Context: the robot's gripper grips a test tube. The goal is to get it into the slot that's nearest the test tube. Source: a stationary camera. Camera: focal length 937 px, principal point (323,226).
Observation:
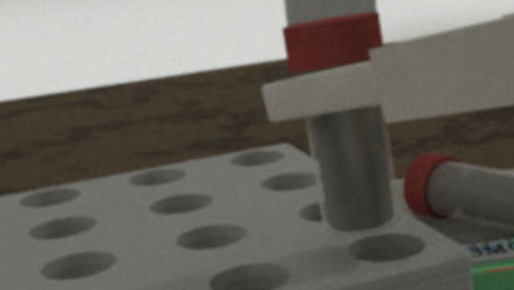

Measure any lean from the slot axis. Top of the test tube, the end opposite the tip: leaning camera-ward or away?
Away
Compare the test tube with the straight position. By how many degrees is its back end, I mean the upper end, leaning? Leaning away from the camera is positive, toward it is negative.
+3.9°
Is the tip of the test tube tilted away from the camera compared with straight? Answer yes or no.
no
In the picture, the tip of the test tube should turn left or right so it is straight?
left
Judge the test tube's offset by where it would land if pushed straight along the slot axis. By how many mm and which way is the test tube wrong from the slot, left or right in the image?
6.1 mm left
